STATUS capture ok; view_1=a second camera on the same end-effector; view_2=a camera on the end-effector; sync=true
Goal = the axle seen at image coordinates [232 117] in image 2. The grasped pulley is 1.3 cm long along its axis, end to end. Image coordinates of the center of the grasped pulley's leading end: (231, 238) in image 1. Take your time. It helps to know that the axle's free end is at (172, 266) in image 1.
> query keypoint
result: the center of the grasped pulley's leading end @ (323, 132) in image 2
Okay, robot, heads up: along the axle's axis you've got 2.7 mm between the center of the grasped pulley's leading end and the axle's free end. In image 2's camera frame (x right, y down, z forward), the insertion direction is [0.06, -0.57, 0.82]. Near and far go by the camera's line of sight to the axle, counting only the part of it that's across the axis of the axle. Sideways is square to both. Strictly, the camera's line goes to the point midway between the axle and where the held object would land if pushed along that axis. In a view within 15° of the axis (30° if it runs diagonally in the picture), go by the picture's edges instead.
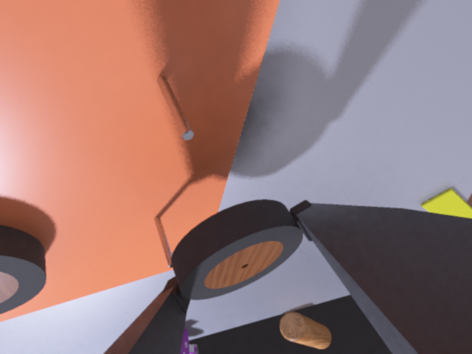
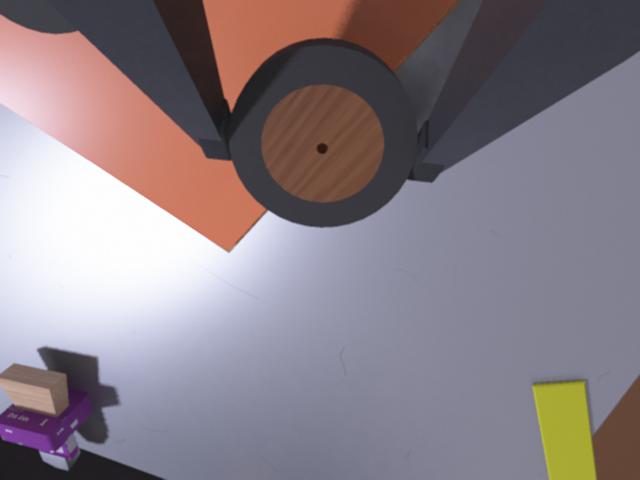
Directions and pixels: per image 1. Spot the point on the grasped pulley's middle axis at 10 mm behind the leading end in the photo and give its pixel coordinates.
(241, 259)

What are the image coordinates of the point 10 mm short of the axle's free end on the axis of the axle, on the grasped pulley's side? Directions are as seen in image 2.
(224, 128)

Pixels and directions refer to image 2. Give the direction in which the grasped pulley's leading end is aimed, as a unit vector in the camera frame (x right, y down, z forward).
[0.04, -0.57, 0.82]

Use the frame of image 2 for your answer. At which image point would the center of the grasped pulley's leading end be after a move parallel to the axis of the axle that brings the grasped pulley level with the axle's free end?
(323, 129)

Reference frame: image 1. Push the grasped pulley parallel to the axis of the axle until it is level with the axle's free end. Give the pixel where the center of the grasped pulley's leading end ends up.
(229, 233)

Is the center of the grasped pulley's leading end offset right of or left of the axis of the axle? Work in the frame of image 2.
right
